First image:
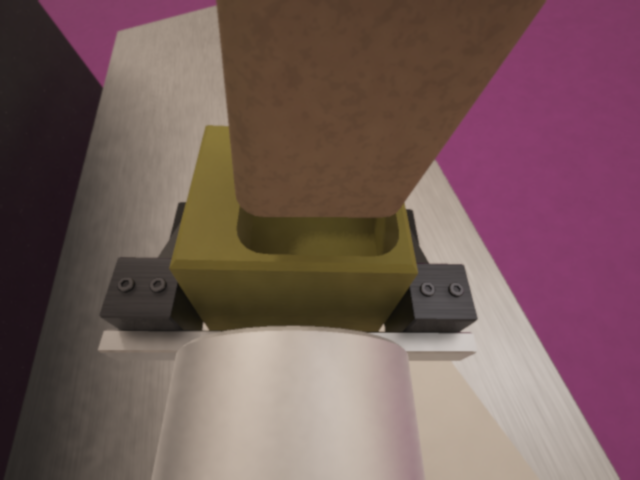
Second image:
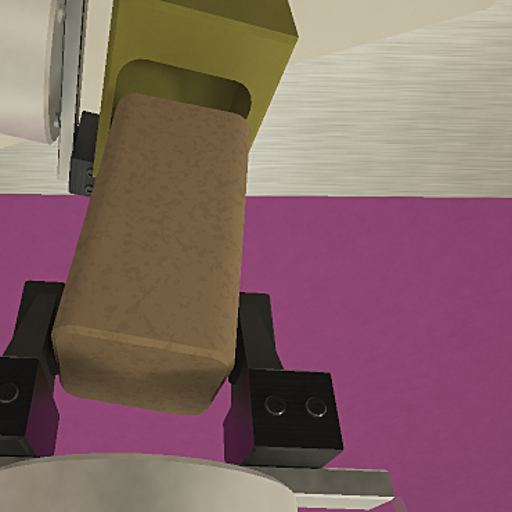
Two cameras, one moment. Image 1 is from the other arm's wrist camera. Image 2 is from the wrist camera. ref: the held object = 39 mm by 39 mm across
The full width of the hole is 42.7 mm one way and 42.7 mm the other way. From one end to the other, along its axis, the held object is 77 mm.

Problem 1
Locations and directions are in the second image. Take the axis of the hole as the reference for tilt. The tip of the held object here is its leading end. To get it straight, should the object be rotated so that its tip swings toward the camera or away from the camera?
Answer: Away from the camera

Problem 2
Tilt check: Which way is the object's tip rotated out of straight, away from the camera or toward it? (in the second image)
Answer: The tip is rotated 4° toward the camera.

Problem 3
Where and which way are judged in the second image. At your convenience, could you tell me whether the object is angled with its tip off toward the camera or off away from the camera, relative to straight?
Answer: Toward

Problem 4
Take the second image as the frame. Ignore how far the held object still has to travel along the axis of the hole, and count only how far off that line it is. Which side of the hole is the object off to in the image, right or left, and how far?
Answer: Right, 1 mm

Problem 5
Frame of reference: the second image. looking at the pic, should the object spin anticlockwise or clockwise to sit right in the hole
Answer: clockwise

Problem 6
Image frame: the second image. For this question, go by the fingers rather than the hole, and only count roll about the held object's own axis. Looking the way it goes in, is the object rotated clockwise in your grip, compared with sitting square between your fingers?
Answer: Yes

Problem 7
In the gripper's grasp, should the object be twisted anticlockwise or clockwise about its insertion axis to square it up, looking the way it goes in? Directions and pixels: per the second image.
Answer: Anticlockwise

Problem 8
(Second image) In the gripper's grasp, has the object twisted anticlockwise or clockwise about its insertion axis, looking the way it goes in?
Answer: Clockwise

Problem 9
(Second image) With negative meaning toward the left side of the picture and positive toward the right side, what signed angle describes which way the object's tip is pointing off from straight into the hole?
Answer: +7°

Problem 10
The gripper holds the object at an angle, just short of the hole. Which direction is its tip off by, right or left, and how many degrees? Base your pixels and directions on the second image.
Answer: Right, 7 degrees

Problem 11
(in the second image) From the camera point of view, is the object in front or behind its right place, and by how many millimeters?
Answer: In front, 1 mm
